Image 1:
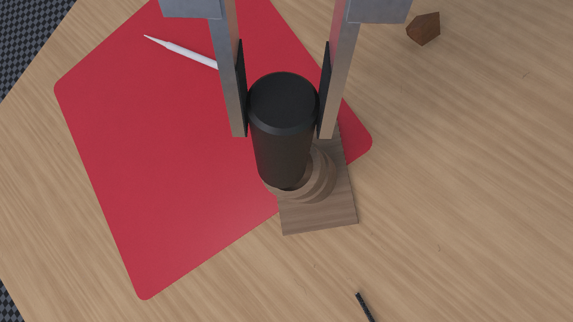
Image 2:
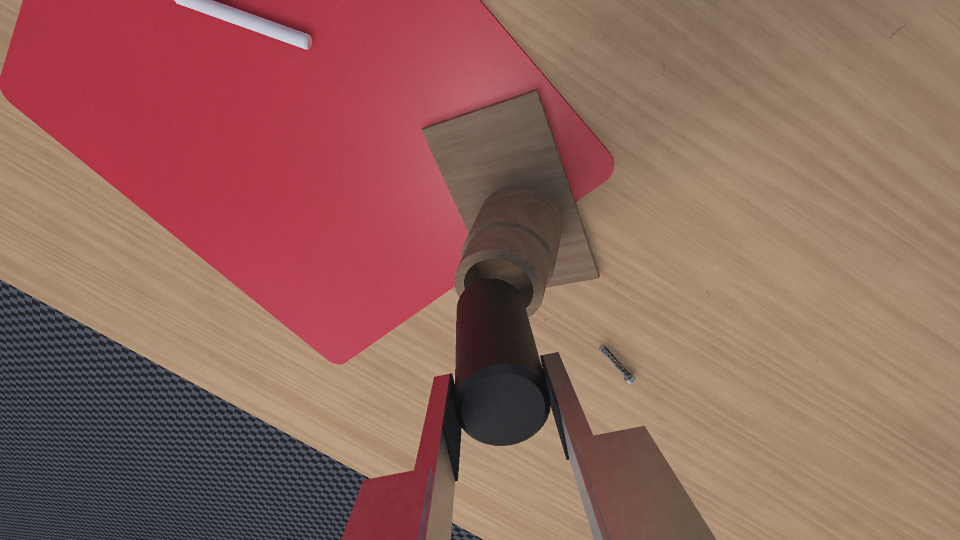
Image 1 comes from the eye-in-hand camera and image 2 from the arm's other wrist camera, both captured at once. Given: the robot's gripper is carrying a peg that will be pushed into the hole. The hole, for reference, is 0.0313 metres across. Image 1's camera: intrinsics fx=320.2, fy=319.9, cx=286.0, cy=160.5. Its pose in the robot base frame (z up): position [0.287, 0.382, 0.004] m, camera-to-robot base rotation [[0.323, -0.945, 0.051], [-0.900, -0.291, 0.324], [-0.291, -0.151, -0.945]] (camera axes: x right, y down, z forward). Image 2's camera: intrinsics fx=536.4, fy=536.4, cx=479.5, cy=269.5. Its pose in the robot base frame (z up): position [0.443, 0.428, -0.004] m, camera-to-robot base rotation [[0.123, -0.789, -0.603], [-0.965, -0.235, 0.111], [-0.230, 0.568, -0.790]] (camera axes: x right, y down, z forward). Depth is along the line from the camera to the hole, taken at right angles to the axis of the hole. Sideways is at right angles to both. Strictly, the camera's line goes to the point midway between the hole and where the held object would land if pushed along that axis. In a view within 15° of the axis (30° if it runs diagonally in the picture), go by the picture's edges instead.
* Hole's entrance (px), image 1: (289, 166)
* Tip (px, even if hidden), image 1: (281, 166)
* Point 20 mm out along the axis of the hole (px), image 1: (279, 161)
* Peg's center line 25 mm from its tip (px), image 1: (281, 149)
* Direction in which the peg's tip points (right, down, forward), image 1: [-0.02, 0.36, 0.93]
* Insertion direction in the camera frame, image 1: [0.29, 0.15, 0.94]
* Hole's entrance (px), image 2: (498, 288)
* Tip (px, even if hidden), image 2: (490, 308)
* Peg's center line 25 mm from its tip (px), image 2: (493, 335)
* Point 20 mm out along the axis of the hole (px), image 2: (488, 317)
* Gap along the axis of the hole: 12 mm
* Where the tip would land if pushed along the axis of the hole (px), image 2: (496, 291)
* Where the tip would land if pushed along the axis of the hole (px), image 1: (287, 168)
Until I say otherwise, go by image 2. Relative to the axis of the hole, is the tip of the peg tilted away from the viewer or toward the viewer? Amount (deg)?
19° away
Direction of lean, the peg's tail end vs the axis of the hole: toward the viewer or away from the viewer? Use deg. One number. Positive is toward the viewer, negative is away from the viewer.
19
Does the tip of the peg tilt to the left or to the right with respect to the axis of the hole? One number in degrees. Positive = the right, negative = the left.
-10
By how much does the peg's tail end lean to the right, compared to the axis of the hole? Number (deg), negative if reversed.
10
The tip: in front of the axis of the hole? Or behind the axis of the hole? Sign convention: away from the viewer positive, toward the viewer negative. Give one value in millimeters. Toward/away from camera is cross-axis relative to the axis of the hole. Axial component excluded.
2
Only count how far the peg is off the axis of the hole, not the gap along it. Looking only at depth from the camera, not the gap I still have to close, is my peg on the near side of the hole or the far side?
It's on the far side.
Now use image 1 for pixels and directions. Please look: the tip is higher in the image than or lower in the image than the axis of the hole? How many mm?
2 mm lower
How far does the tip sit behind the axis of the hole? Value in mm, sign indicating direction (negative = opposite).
0
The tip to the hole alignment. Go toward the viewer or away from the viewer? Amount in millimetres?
0 mm
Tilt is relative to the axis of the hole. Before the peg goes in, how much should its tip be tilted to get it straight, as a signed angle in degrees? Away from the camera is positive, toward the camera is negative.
-11°
